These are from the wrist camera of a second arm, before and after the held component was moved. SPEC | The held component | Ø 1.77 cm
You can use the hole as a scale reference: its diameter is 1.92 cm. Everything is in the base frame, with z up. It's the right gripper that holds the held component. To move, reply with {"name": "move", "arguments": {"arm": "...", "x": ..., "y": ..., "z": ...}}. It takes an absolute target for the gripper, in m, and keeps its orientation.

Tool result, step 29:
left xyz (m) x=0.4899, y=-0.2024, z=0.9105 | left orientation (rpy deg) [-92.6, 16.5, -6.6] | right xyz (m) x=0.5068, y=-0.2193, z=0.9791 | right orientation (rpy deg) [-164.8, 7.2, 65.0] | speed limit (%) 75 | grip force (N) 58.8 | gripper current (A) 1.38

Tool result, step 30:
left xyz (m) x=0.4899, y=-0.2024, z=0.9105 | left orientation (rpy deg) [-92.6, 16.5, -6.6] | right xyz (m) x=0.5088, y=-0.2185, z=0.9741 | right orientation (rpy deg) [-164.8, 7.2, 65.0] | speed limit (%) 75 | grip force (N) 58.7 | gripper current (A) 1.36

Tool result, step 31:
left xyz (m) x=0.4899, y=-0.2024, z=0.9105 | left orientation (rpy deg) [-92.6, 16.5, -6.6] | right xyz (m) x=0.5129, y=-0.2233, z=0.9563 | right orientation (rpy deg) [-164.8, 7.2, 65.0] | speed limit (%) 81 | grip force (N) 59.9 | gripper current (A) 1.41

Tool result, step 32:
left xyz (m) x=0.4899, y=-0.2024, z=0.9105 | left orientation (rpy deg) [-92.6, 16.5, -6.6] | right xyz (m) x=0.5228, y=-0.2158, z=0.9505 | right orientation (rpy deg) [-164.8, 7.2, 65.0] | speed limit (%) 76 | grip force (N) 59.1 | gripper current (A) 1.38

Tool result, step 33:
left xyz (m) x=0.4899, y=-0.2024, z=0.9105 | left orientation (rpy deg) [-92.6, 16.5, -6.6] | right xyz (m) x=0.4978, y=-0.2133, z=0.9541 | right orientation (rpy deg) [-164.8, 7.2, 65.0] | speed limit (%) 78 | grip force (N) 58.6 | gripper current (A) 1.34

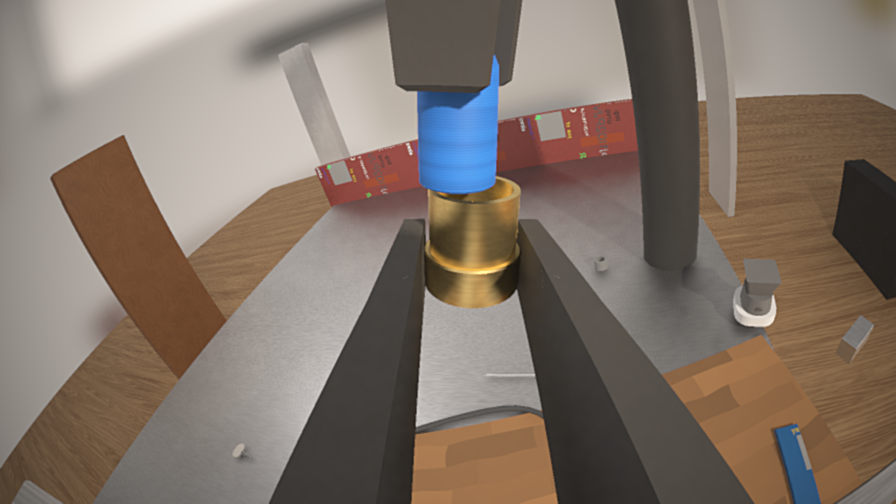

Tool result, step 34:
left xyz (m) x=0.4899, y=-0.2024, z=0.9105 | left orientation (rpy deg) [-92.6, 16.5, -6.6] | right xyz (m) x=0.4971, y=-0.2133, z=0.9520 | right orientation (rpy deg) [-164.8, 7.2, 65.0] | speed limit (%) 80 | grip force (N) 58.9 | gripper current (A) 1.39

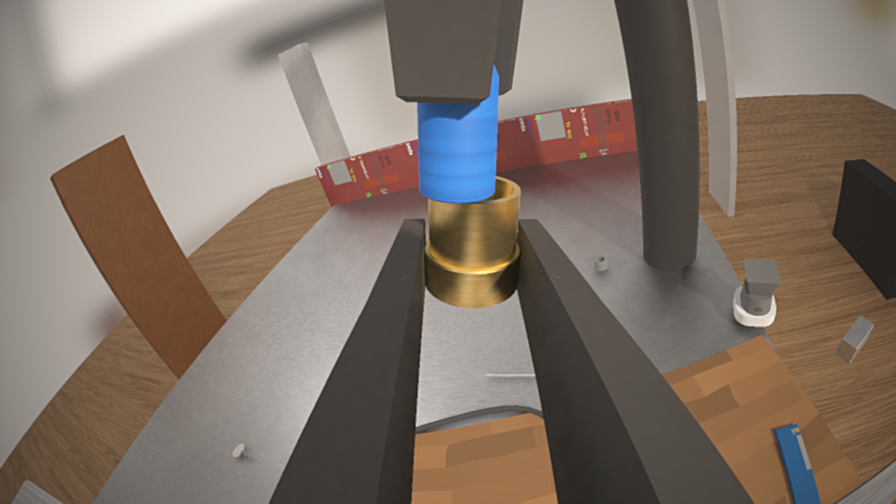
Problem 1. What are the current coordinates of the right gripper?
x=0.4971, y=-0.2133, z=0.9520
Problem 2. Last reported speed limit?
80%
